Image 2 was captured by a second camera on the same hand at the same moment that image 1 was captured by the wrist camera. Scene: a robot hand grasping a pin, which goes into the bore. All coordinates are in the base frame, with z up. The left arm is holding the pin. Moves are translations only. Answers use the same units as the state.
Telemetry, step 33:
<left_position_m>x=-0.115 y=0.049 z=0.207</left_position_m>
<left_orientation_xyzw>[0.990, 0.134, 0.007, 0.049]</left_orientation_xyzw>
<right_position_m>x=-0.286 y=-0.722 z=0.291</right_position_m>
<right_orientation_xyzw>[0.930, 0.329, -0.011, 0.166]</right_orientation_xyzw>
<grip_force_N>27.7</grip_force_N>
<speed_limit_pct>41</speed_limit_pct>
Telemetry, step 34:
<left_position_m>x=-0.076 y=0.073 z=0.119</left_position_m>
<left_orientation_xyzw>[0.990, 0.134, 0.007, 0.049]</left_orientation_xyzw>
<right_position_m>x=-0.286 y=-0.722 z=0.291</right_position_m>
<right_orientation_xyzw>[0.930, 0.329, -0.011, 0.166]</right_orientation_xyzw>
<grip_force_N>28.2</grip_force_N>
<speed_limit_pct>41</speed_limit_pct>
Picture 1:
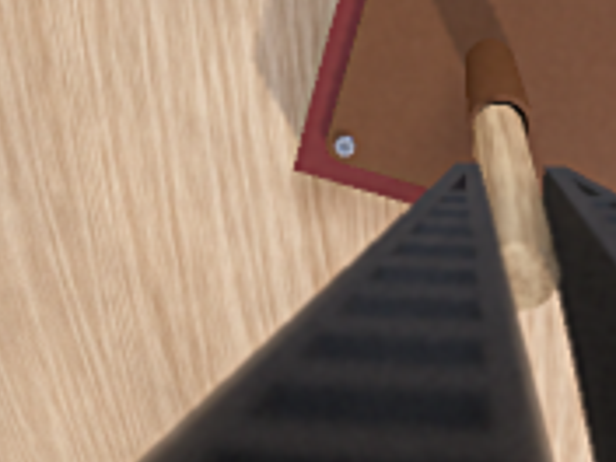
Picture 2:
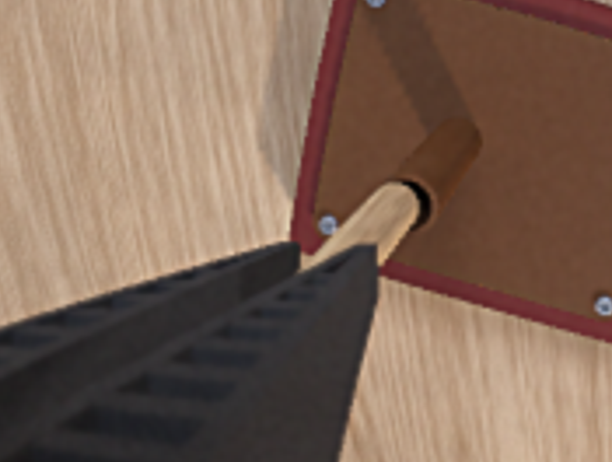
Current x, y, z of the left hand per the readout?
x=-0.076 y=0.073 z=0.119

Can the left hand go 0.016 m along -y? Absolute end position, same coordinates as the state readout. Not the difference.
x=-0.076 y=0.057 z=0.119
